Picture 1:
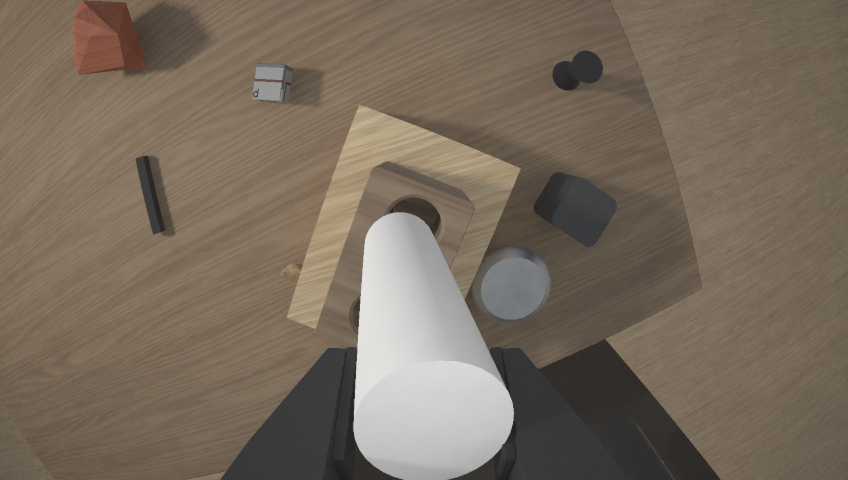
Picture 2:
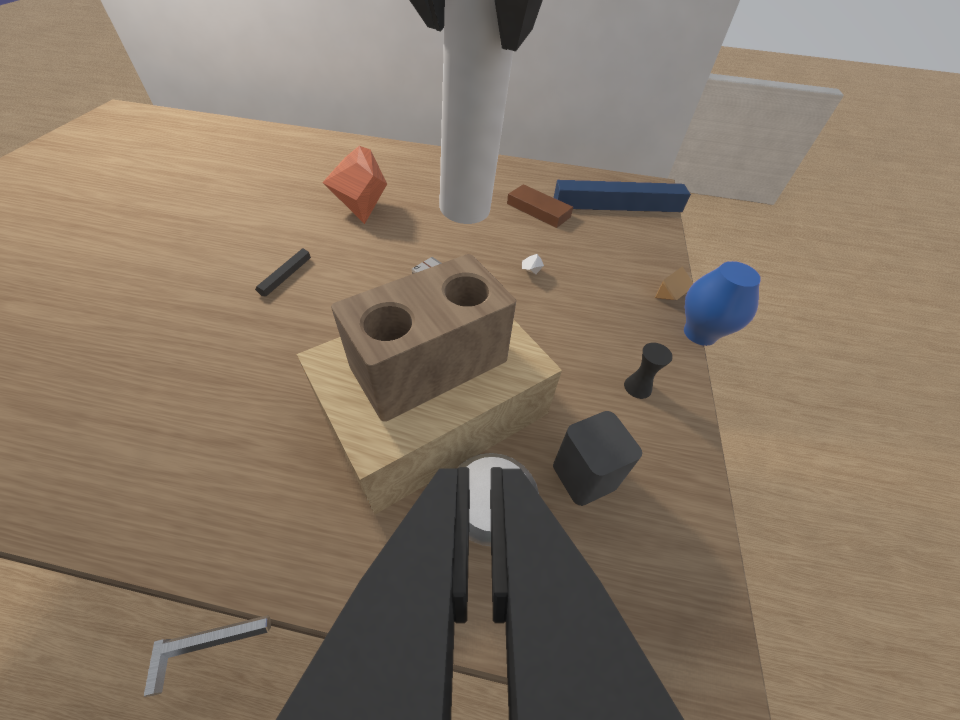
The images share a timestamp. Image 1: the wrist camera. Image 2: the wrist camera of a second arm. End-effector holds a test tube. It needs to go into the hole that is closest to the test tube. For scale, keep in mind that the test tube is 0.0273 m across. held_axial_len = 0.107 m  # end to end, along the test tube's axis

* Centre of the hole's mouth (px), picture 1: [413, 225]
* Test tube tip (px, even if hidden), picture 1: [399, 245]
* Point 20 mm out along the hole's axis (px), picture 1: [413, 233]
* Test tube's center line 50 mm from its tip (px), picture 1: [409, 296]
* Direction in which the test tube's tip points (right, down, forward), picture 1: [-0.11, -0.27, 0.96]
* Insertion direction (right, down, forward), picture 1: [0.00, -0.22, 0.98]
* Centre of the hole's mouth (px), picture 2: [466, 288]
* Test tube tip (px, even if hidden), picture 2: [464, 208]
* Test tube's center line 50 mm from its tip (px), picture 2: [473, 113]
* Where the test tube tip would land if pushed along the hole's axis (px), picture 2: [463, 284]
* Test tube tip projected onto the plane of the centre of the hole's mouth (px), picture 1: [405, 221]
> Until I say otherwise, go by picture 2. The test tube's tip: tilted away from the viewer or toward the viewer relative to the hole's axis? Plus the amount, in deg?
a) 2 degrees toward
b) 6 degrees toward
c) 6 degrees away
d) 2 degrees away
c
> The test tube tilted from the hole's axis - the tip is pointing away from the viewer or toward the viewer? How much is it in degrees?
Away, 6 degrees
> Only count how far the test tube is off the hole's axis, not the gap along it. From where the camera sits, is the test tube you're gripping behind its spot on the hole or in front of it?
Behind
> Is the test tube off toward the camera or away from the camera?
away from the camera
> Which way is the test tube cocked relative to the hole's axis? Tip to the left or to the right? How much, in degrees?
Left, 3 degrees
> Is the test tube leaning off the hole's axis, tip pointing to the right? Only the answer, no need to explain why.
No
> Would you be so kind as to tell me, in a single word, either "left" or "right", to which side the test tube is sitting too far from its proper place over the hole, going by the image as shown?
left
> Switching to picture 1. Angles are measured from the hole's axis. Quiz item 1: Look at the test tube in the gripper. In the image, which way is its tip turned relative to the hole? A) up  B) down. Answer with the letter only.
A
